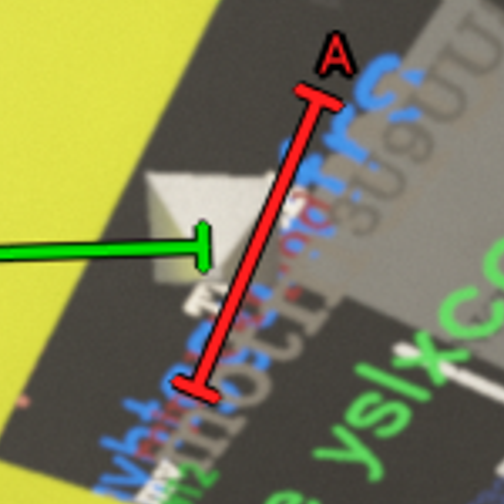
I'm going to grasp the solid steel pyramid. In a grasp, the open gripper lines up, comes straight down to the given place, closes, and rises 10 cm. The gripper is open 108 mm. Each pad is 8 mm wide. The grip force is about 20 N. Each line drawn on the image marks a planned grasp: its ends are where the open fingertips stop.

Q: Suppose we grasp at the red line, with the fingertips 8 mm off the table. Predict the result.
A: It slips out of the fingers as they lift.
